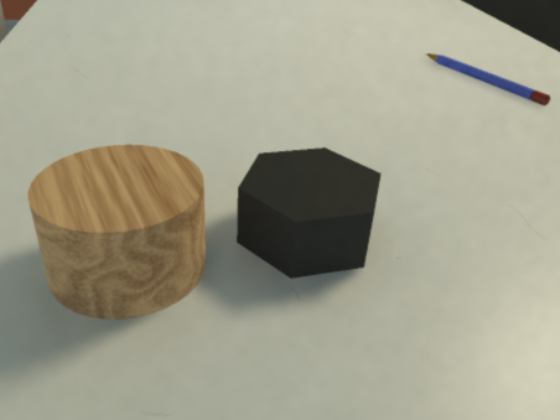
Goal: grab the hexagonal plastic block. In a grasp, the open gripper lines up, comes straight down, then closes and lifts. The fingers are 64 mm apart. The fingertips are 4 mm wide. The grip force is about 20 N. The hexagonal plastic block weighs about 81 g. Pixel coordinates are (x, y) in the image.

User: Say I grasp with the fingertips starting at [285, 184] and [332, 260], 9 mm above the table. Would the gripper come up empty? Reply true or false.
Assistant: false
